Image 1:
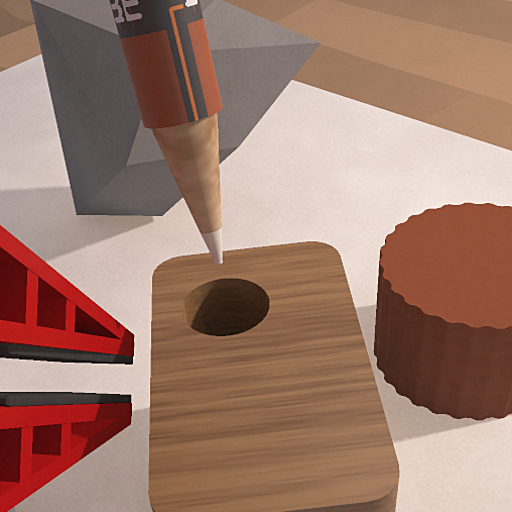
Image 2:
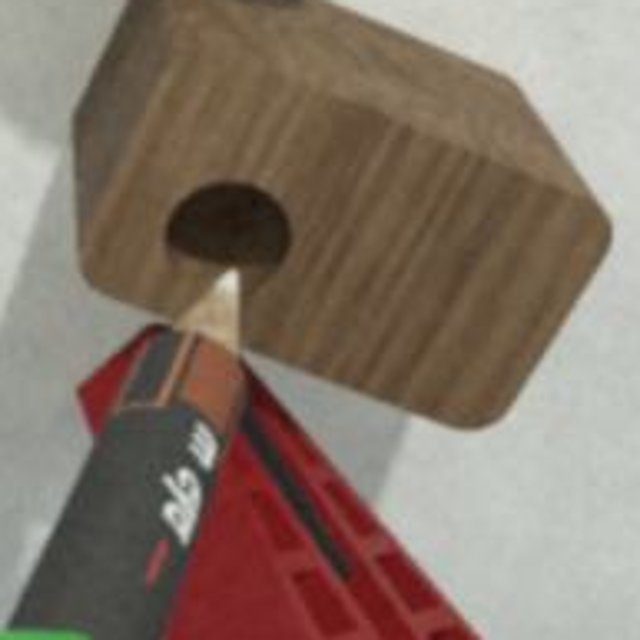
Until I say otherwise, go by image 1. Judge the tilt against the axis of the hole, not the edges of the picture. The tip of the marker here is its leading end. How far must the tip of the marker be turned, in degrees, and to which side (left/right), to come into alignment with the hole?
6 degrees, left
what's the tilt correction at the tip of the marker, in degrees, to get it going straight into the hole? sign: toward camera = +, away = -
-16°
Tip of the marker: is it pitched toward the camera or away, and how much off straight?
Toward, 16°
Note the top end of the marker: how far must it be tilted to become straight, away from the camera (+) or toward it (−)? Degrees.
-16°
